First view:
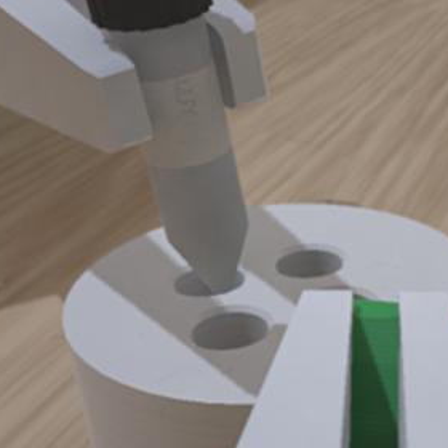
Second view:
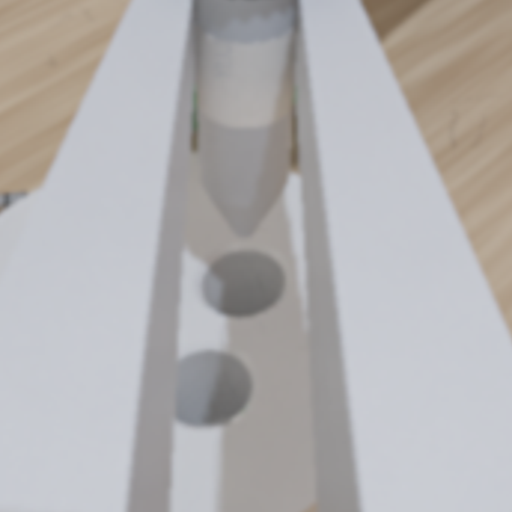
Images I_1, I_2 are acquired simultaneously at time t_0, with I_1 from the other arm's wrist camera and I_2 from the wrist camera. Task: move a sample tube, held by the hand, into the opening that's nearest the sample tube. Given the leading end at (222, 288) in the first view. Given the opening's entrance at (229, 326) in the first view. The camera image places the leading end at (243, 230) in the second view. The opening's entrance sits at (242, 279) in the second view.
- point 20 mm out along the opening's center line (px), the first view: (215, 220)
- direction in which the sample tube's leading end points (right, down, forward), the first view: [0.07, 0.79, 0.61]
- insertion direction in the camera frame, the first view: [0.00, 0.86, 0.50]
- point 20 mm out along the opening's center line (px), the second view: (224, 195)
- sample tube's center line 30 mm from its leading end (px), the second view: (245, 72)
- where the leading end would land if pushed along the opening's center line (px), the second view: (251, 265)
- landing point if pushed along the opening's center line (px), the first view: (228, 335)
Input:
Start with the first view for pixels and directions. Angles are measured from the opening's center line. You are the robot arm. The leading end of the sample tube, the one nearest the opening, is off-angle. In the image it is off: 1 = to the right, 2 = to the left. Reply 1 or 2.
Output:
1
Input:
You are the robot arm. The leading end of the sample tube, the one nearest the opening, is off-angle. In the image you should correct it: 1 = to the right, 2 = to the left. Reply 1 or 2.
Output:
2
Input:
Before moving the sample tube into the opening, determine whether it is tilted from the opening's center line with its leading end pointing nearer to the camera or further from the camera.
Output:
further
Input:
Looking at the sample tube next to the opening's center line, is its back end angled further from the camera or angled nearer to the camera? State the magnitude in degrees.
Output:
nearer, 6.4°
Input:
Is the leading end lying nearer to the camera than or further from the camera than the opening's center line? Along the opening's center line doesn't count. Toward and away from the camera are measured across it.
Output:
nearer
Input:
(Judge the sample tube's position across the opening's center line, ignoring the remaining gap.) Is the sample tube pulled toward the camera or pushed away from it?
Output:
pulled
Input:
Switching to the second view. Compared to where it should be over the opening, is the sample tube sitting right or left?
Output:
right
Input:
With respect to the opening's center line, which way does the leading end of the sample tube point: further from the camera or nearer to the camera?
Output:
nearer
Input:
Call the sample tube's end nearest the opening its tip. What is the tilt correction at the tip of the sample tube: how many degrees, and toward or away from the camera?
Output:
2.4° away from the camera
